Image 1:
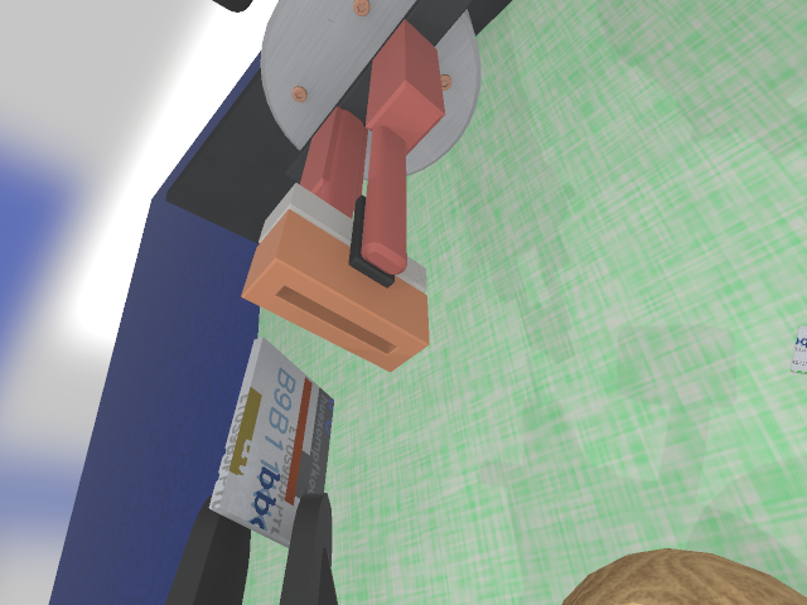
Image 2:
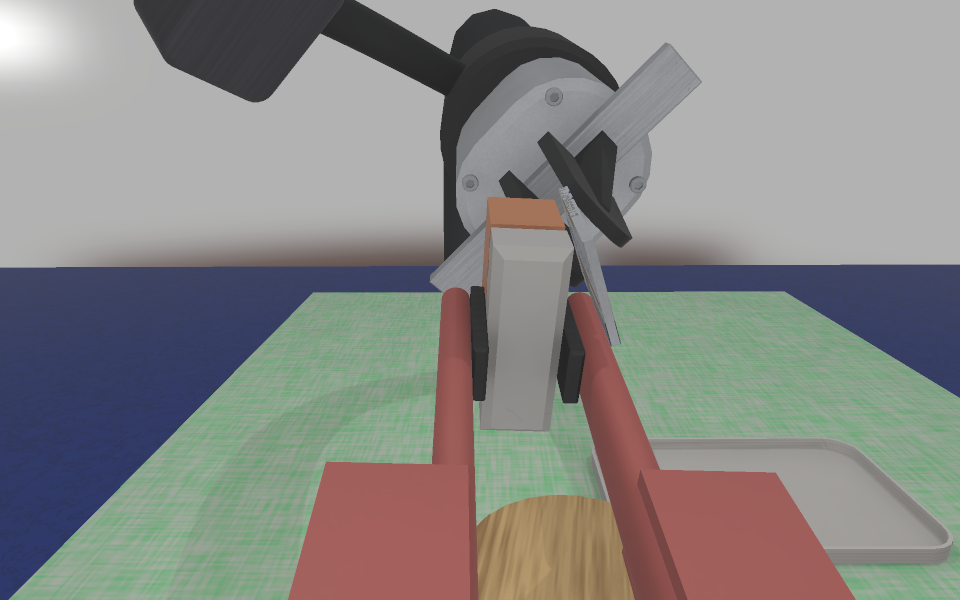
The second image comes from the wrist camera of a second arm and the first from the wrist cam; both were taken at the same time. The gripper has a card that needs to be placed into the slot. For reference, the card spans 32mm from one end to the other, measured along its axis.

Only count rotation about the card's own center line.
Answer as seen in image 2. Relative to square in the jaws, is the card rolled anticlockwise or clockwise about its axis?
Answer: Clockwise
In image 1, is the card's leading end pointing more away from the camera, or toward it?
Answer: Away
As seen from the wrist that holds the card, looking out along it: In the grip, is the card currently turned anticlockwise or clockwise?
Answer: Anticlockwise
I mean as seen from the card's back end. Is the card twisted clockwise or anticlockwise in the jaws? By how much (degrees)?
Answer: Anticlockwise, 28°
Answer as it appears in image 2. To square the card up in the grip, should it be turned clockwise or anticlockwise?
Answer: Anticlockwise
